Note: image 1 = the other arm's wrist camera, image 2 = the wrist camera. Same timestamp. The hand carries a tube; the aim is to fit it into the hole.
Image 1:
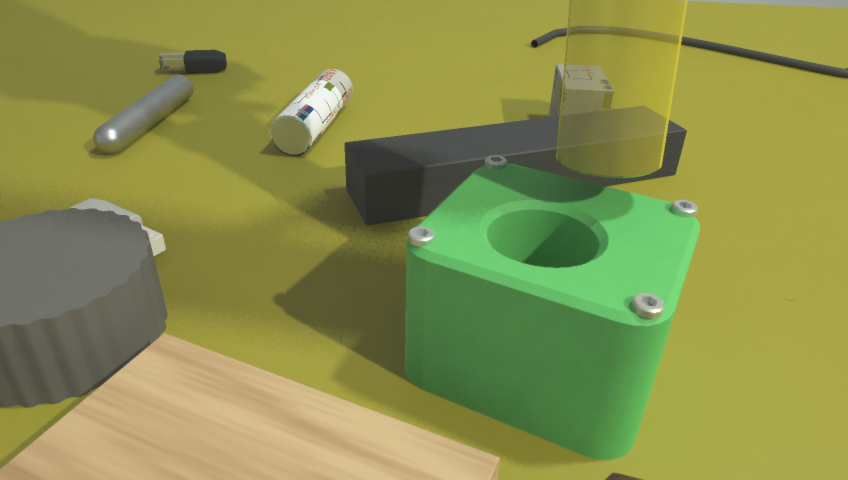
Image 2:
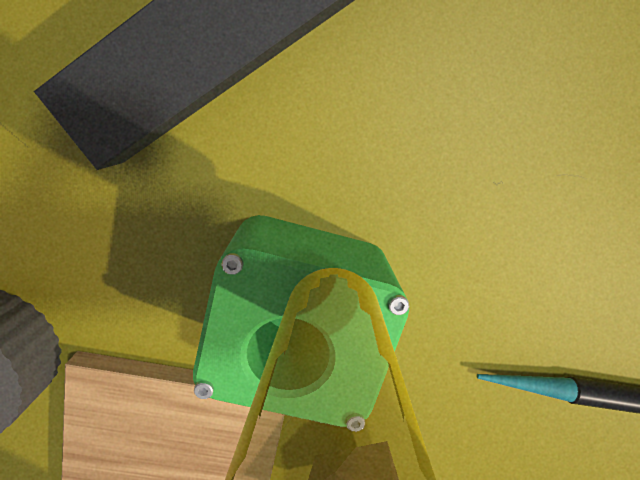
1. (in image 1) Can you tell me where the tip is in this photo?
[607, 163]
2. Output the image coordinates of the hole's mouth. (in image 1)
[543, 231]
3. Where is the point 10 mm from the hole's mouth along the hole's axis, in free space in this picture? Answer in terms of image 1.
[548, 197]
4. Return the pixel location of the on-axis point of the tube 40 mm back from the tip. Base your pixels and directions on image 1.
[625, 12]
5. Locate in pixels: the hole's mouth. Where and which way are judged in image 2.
[288, 358]
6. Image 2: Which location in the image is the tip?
[333, 311]
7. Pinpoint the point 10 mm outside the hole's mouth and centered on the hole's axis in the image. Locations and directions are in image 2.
[286, 375]
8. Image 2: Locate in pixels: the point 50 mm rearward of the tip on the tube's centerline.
[331, 400]
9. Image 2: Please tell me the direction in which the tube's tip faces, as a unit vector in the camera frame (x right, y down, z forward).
[0.04, -0.17, 0.99]
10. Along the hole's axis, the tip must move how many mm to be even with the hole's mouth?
10.7 mm
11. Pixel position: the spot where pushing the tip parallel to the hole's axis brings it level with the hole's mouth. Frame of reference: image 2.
[331, 297]
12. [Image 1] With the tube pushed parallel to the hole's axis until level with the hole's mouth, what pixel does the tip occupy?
[600, 196]
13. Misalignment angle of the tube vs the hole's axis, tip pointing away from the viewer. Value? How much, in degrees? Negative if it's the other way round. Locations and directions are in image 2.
7.8
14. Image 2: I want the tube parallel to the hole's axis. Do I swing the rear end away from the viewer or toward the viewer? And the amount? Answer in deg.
away, 7.8°
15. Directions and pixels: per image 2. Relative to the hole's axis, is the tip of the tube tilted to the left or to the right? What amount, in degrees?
right, 3.4°
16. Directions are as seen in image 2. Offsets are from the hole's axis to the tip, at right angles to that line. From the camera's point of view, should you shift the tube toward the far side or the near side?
The far side
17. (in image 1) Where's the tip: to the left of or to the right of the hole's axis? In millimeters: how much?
right, 13.6 mm
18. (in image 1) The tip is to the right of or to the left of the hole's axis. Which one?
right
